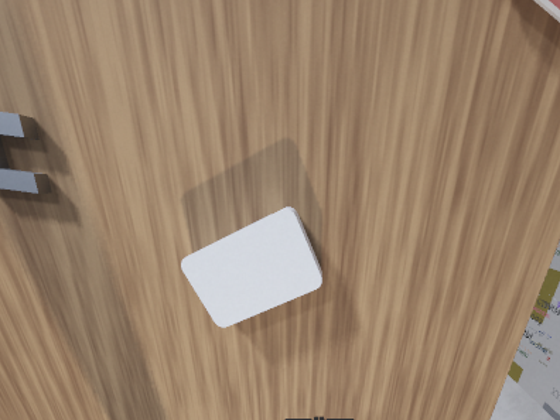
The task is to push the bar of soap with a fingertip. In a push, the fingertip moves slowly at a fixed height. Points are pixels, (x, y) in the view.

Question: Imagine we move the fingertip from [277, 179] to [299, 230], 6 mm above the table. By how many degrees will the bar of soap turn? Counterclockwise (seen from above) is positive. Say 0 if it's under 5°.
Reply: -20
